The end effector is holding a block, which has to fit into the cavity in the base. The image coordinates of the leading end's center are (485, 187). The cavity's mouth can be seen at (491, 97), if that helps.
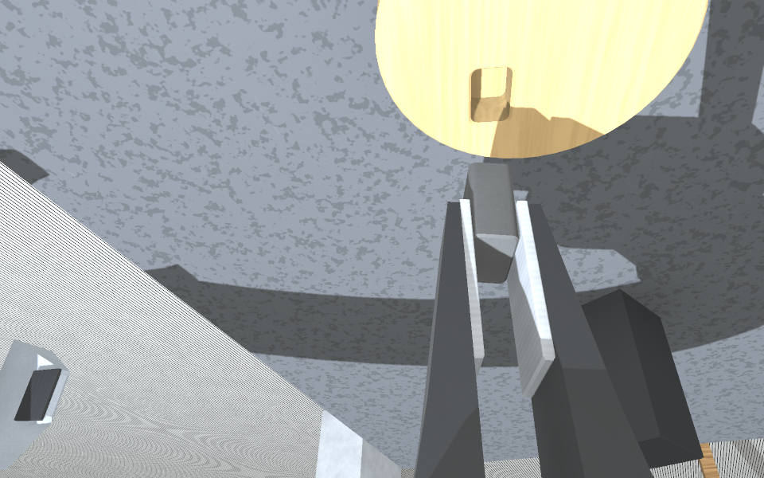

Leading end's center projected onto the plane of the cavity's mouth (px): (476, 101)

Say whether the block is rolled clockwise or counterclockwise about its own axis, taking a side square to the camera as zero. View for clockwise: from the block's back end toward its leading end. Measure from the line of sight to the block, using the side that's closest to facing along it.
Clockwise

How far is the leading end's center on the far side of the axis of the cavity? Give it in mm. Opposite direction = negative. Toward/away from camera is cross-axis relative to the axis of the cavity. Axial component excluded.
0.5
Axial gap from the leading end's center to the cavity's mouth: 31.7 mm

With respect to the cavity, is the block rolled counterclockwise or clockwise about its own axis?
Clockwise

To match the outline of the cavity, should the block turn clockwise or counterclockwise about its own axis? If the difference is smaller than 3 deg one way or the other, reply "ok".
Counterclockwise
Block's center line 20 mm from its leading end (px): (489, 256)
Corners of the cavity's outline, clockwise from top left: (471, 71), (513, 67), (509, 122), (470, 124)
